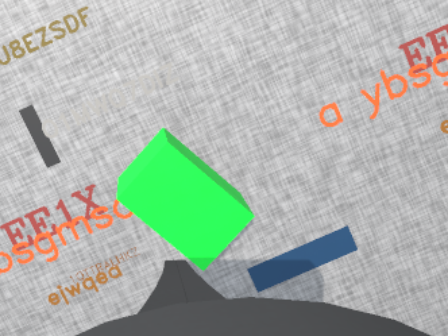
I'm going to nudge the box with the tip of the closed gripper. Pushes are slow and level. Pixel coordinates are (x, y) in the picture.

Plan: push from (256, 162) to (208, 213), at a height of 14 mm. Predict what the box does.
It slides, and turns clockwise by about 35° (seen from above).
